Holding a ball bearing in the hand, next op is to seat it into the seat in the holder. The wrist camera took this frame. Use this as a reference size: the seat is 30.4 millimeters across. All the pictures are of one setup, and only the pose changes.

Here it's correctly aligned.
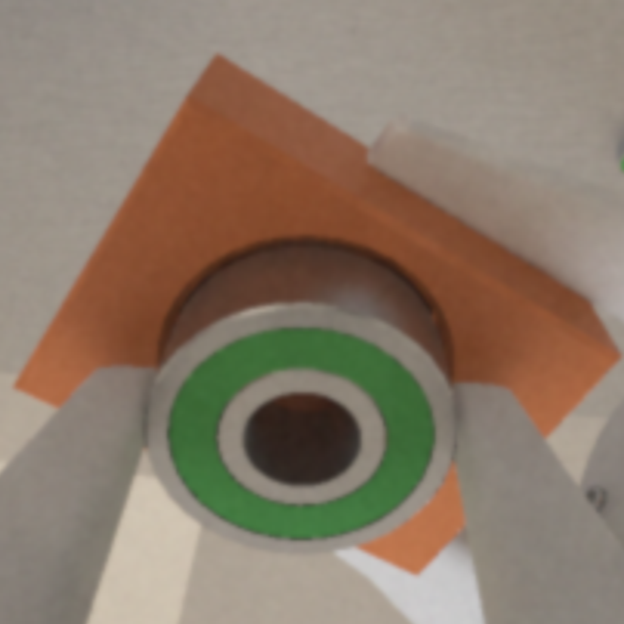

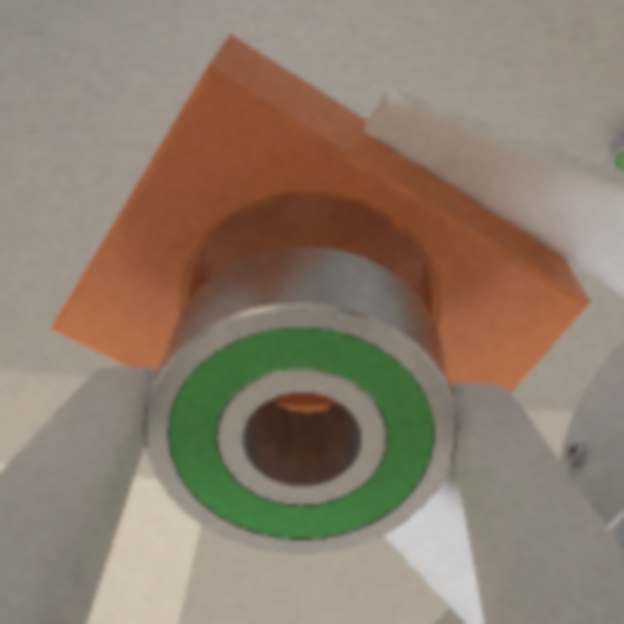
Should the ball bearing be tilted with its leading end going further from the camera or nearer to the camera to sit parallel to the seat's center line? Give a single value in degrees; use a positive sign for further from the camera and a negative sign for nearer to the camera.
0.2
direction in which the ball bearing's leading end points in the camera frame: [-0.03, -0.38, 0.92]

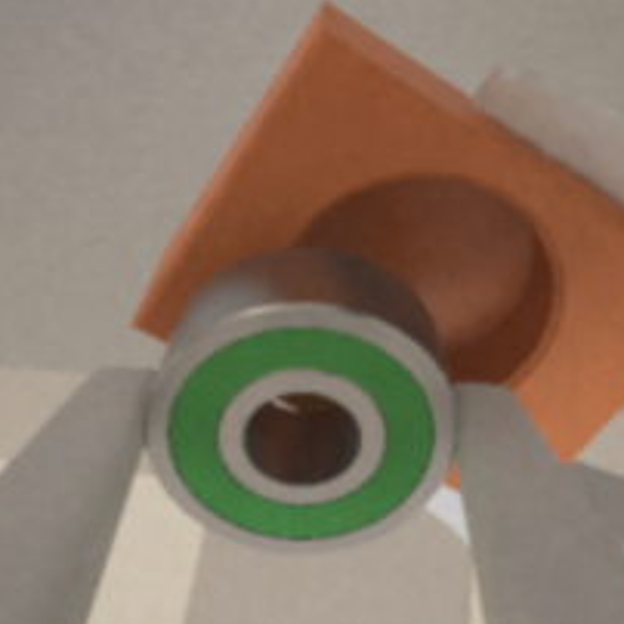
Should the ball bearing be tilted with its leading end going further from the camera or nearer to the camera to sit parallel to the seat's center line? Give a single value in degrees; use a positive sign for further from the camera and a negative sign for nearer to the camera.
0.0
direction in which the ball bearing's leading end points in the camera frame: [-0.03, -0.38, 0.92]

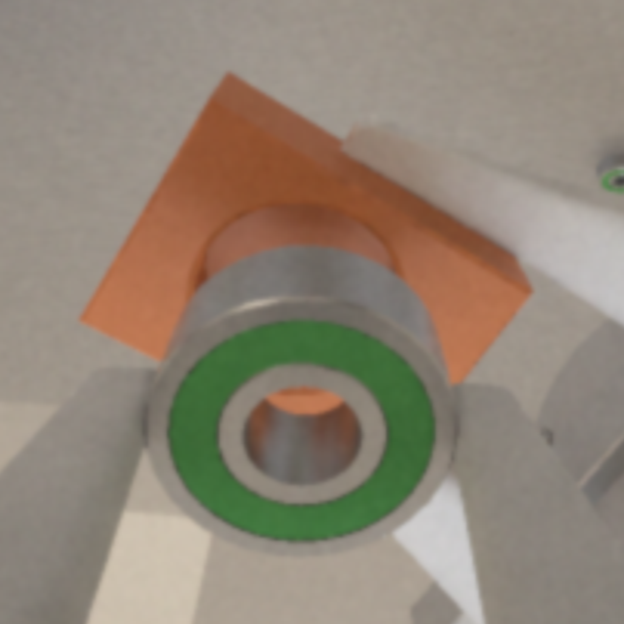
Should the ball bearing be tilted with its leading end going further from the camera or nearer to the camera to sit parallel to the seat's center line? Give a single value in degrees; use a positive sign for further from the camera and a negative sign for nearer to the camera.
-0.2
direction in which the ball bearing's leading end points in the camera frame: [-0.04, -0.34, 0.94]

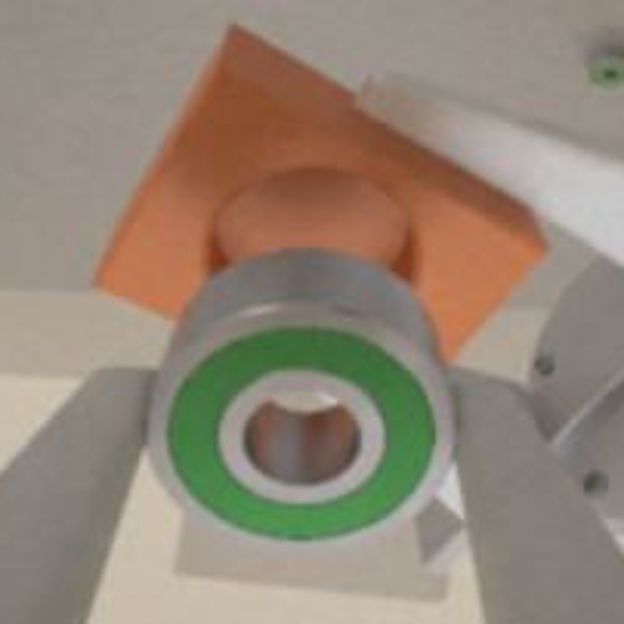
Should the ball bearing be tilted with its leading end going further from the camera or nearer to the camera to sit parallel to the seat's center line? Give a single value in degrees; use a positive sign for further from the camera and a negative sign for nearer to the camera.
-6.8
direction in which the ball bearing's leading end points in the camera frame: [-0.03, -0.38, 0.92]

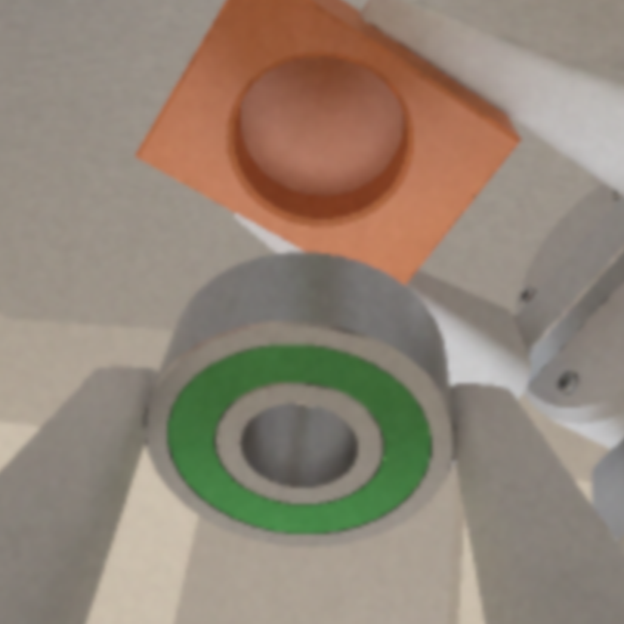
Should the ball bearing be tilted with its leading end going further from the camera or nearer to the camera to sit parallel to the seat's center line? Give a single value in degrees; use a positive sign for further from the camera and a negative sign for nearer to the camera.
4.0
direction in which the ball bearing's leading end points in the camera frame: [0.02, -0.47, 0.88]

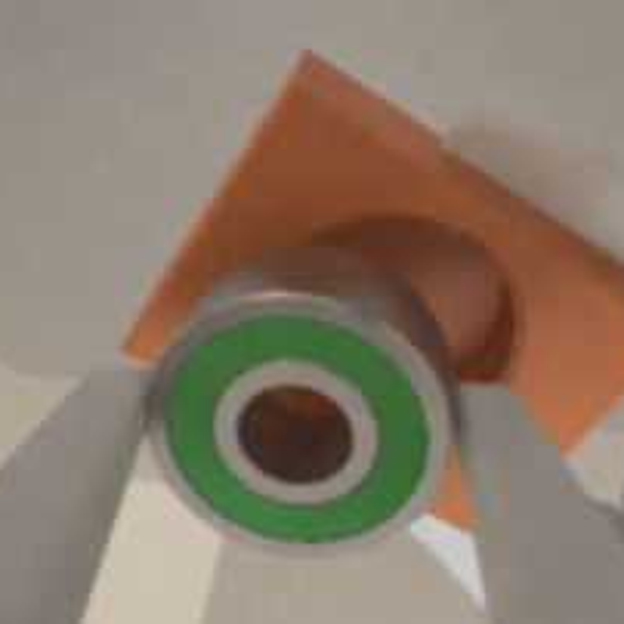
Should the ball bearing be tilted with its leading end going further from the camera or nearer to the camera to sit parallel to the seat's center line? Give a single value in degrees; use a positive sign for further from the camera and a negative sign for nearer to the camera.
-2.7
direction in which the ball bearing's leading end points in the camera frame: [0.10, -0.32, 0.94]

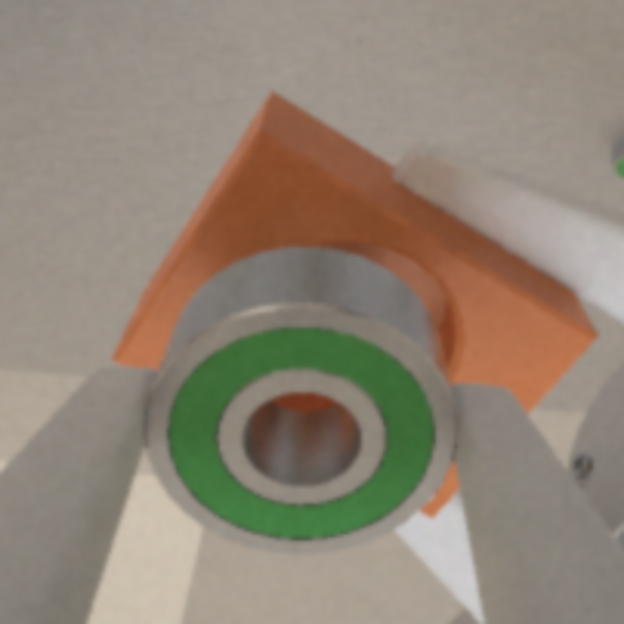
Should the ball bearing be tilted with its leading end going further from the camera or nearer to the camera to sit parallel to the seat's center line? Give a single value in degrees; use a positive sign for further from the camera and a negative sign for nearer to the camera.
0.0
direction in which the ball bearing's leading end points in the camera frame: [-0.03, -0.38, 0.92]
